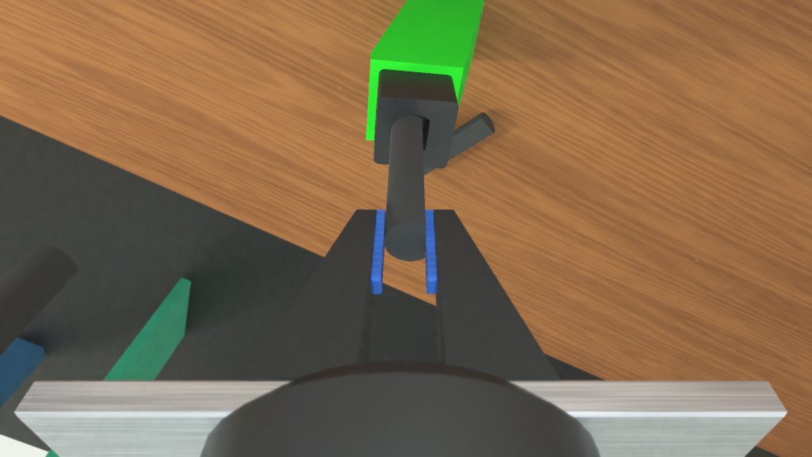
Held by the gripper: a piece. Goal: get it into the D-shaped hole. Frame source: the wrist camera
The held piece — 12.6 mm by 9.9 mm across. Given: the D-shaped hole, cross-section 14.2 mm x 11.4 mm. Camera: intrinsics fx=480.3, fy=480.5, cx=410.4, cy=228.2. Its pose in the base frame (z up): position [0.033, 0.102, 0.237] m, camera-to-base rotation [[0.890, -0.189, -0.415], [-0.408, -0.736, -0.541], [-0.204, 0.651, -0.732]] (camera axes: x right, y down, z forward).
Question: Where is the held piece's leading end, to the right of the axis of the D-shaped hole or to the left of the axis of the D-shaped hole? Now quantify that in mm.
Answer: 1.3 mm left
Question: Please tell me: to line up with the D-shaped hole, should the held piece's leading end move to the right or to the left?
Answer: Right
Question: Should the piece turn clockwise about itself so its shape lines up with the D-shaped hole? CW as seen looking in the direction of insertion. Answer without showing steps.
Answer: Yes
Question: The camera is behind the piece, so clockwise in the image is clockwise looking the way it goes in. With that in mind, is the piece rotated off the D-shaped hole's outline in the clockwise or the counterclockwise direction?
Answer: It's rotated off in the counterclockwise direction.
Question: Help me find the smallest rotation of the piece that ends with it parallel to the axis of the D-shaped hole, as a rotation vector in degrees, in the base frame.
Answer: [3, 1, -1]
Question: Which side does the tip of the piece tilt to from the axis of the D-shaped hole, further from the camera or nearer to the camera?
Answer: Further
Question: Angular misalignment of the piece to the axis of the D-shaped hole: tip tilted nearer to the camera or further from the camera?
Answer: Further
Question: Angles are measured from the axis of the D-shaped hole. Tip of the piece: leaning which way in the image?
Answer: Right
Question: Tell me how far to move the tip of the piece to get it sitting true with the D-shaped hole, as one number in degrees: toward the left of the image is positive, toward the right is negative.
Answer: 2°
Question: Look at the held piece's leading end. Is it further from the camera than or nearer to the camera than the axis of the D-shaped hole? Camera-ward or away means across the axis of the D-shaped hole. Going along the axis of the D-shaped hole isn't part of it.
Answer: Nearer
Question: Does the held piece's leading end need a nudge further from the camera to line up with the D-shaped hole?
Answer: Yes
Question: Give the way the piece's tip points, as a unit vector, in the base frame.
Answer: [-0.19, 0.07, -0.98]
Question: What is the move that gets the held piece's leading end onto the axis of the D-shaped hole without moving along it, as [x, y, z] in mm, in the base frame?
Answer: [0.8, -1.2, -0.3]
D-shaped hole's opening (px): (414, 134)
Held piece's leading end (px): (410, 133)
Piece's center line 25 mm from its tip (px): (410, 177)
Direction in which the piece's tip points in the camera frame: [0.00, -0.65, 0.76]
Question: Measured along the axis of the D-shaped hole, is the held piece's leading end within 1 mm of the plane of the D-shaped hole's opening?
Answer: Yes
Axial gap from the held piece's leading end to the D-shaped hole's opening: 0.5 mm
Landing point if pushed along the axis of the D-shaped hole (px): (410, 132)
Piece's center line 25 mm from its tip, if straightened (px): (413, 181)
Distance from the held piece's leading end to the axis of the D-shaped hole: 1.5 mm
